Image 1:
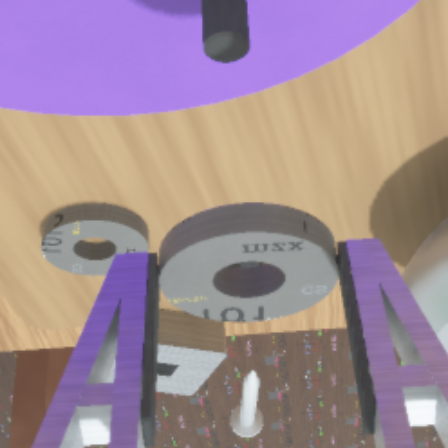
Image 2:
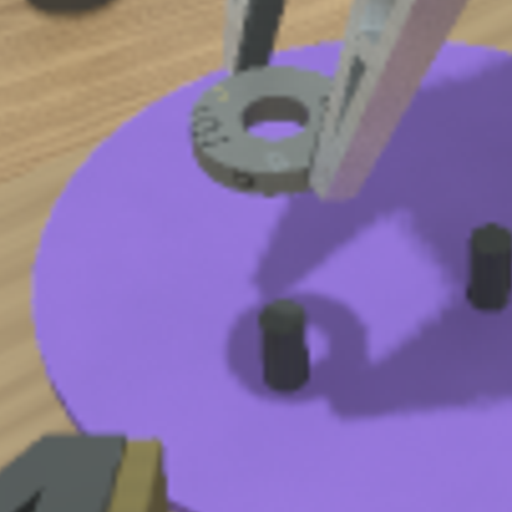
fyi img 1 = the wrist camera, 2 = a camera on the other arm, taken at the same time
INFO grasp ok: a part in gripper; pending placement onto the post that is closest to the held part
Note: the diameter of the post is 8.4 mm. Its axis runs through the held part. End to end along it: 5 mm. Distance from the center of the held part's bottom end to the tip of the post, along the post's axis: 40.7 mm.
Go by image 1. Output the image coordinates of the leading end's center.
[247, 249]

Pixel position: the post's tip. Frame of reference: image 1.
[226, 49]

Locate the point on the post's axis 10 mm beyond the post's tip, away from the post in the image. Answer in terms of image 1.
[229, 93]

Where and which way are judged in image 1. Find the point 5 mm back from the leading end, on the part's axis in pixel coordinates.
[249, 279]

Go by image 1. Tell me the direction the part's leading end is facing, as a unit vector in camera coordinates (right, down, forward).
[-0.04, -0.74, 0.67]

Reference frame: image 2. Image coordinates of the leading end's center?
[276, 141]

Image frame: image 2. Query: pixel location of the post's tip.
[282, 314]

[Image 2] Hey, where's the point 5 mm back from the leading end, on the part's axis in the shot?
[275, 117]

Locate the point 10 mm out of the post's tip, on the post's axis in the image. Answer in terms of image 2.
[280, 274]

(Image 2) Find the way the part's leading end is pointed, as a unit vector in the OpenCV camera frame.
[0.01, 0.80, 0.60]

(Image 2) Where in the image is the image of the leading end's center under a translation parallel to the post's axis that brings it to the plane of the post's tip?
[286, 319]

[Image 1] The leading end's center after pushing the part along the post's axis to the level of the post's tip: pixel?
[235, 48]

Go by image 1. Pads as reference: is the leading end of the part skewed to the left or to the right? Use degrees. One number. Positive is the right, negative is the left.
0.1
